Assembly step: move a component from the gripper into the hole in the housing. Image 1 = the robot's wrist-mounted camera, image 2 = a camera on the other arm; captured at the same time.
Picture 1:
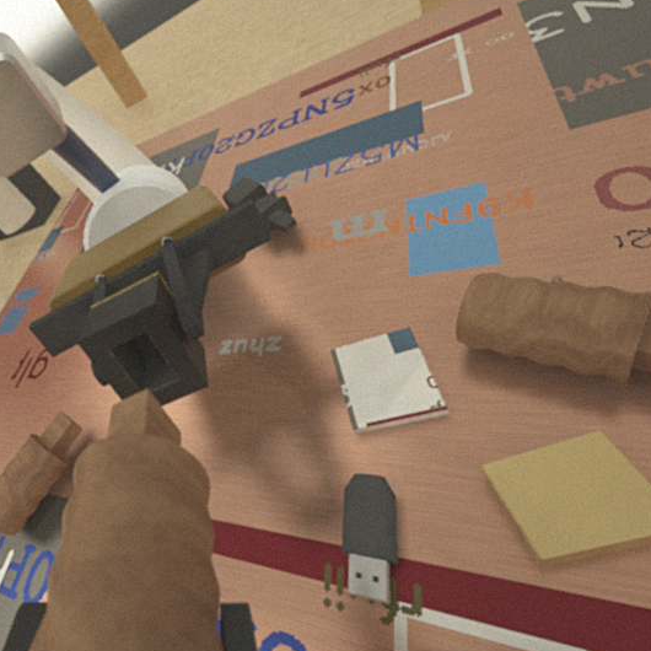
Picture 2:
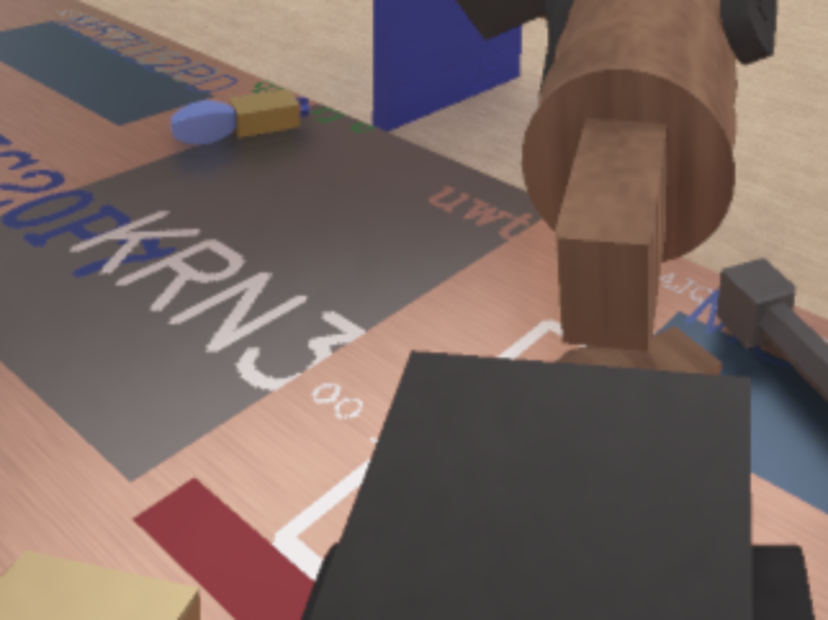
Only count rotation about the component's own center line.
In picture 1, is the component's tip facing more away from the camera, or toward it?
away
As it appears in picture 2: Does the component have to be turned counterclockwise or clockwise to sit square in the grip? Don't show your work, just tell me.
counterclockwise
